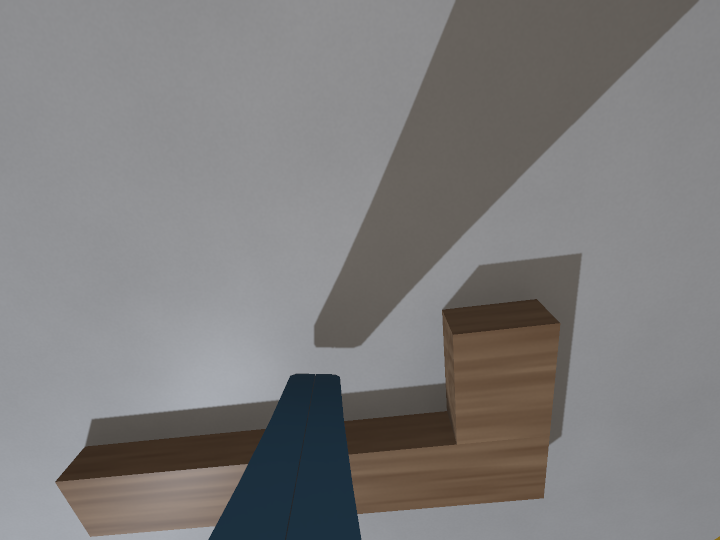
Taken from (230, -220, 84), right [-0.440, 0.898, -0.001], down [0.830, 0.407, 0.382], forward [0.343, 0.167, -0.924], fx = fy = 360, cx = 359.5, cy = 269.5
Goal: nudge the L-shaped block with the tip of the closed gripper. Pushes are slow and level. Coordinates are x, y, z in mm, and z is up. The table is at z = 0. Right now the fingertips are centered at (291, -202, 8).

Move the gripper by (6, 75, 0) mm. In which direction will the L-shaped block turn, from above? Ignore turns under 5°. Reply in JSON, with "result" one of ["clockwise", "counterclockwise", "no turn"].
{"result": "clockwise"}

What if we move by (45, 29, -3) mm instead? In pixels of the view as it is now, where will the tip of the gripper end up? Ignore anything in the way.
(343, 507)

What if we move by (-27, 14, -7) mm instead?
(411, 306)

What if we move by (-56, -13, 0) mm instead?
(367, 159)

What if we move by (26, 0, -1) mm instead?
(281, 441)

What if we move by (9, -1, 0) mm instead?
(300, 402)

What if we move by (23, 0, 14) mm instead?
(271, 488)
